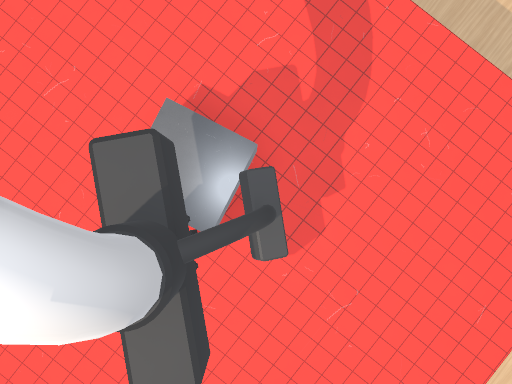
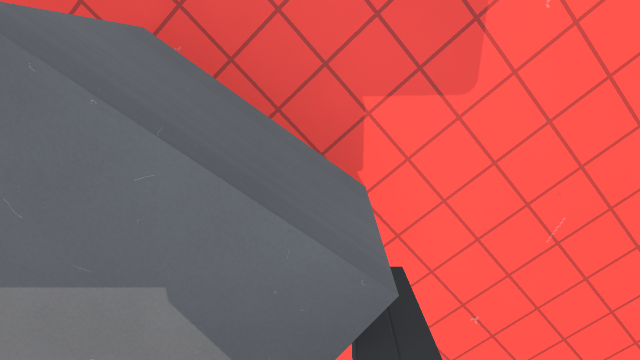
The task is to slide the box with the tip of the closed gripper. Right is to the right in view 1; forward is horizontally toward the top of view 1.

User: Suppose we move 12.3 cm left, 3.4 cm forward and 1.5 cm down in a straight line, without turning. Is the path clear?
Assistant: Yes
